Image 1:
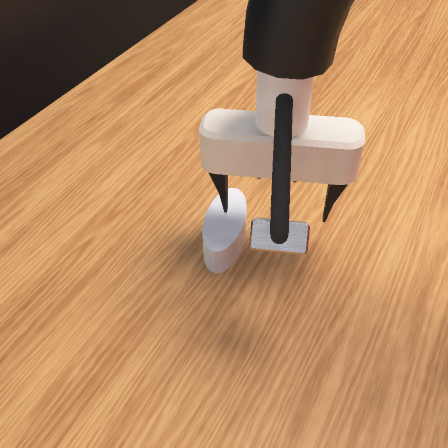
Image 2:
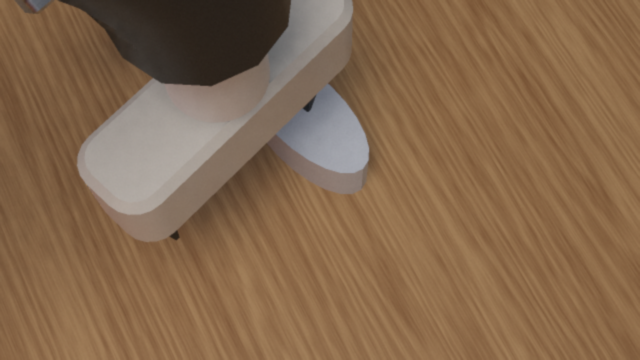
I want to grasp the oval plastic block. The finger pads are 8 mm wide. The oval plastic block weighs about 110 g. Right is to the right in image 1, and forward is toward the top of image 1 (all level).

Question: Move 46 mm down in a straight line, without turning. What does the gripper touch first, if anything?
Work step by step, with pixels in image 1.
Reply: Path of the gripper's tip: (274, 215) to (272, 244)
Height above the table: 44 mm to -2 mm
After 9 mm, a finger hits the oval plastic block at (225, 218).
Answer: The oval plastic block
